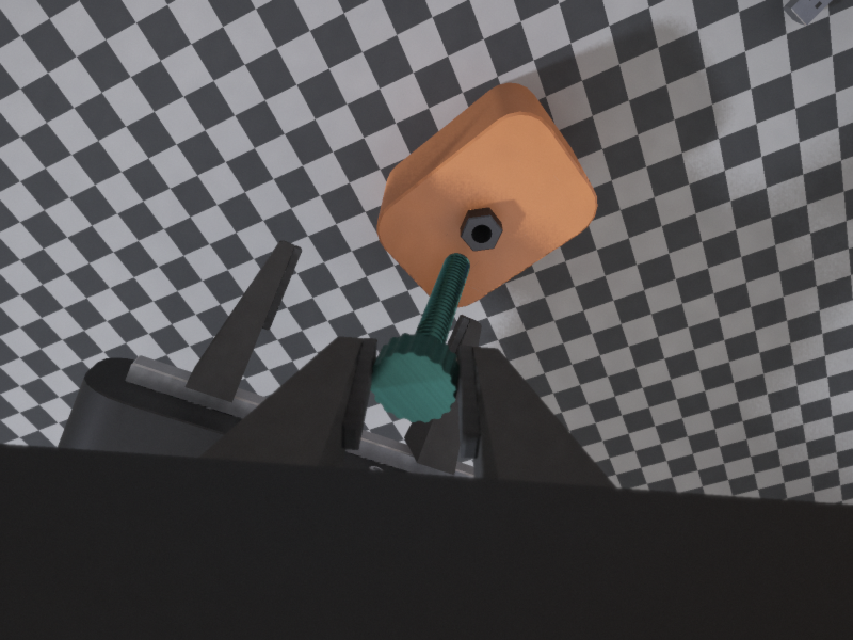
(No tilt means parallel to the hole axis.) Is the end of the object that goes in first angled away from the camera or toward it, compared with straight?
away
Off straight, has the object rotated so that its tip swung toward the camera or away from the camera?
Away from the camera
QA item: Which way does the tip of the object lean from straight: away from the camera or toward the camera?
The tip leans 2° away from the camera.
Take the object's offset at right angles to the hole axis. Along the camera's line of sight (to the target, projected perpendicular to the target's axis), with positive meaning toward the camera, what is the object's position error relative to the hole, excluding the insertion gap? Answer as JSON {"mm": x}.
{"mm": 21.4}
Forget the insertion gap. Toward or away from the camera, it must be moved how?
Away from the camera
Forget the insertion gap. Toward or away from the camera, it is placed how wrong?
Too much toward the camera
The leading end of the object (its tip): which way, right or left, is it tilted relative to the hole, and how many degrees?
Right, 10°
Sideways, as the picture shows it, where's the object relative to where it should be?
Too far left
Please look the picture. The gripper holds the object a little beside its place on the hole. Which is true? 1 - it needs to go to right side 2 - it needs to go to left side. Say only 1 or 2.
1
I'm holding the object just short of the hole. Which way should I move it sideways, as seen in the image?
Right.
